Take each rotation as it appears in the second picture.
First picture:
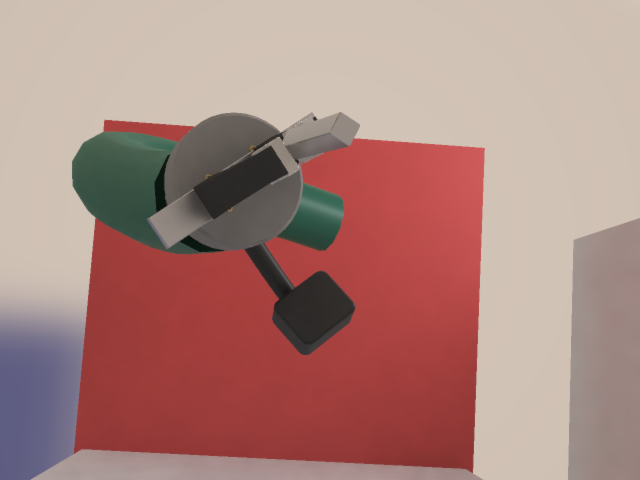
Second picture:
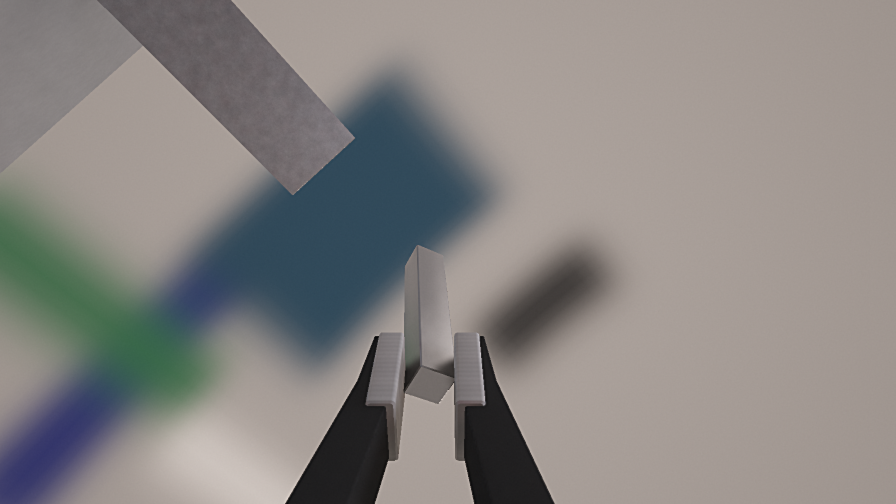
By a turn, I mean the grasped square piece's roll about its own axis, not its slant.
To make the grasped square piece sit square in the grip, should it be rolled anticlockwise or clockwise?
Anticlockwise
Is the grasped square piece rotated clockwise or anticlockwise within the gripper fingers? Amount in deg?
Clockwise, 28 deg
